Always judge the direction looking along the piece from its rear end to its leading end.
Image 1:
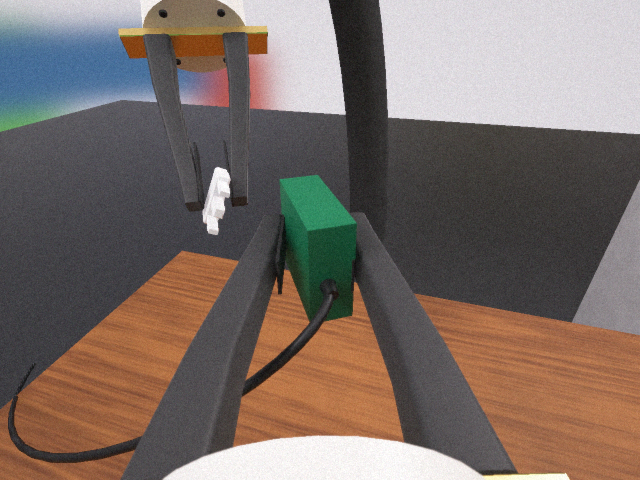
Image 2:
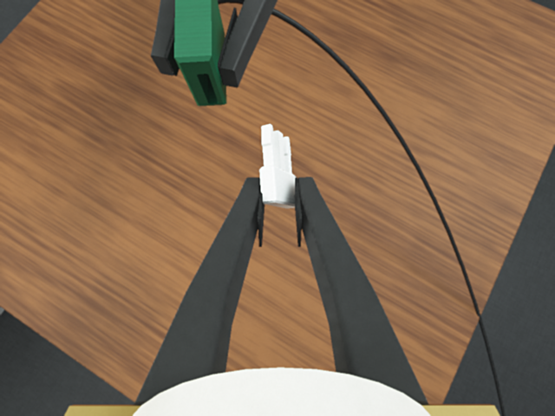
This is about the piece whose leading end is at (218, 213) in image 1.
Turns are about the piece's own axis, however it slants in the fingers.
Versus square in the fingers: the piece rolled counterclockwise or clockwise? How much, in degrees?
counterclockwise, 24.2°
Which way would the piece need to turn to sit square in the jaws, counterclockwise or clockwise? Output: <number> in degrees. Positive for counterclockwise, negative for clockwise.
-24.2
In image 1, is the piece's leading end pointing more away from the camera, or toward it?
toward
